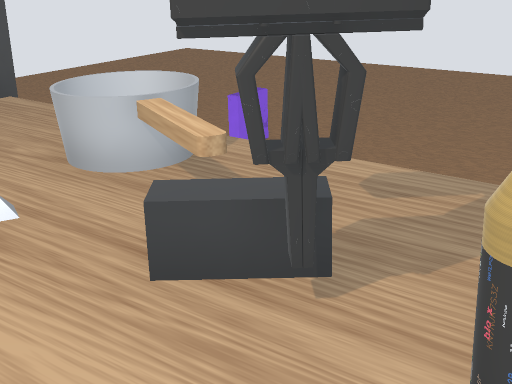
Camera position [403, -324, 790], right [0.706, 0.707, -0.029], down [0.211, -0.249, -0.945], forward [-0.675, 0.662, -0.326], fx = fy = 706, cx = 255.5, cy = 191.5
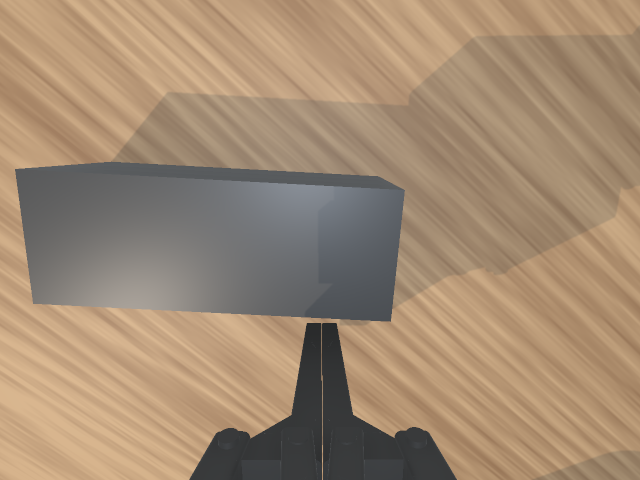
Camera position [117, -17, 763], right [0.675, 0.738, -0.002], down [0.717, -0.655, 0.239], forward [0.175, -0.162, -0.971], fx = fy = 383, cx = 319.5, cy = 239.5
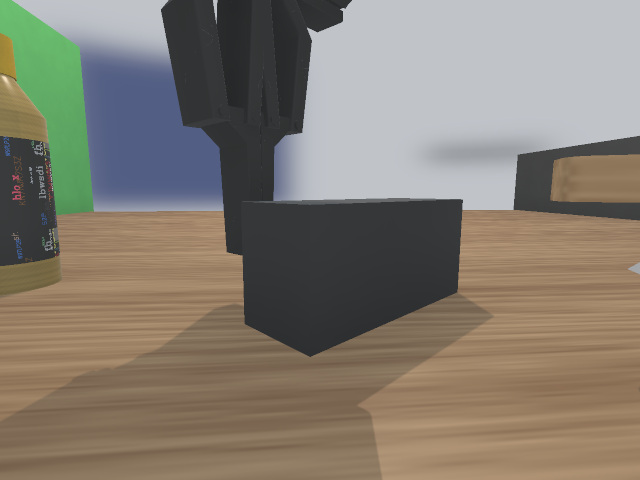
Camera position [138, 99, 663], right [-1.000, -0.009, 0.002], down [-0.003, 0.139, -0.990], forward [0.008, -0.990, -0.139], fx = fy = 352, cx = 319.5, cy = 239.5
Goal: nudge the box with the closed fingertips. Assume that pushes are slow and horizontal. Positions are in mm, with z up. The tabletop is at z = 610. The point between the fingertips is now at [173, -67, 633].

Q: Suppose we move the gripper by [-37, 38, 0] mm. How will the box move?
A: It slides, and turns counterclockwise by about 35° (seen from above).
